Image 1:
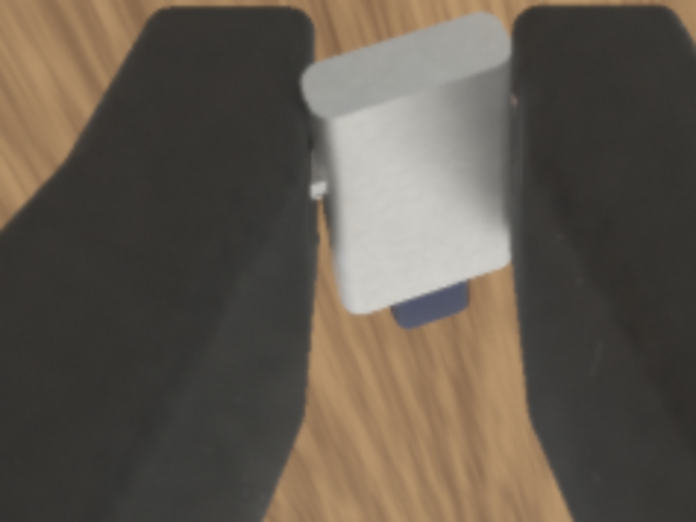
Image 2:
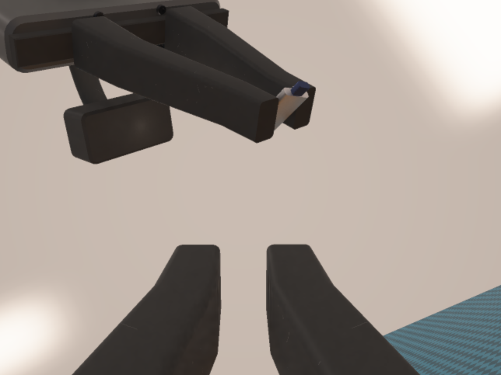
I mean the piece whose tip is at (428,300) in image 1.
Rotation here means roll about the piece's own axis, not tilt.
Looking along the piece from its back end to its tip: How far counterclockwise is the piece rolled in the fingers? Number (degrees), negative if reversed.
18.5
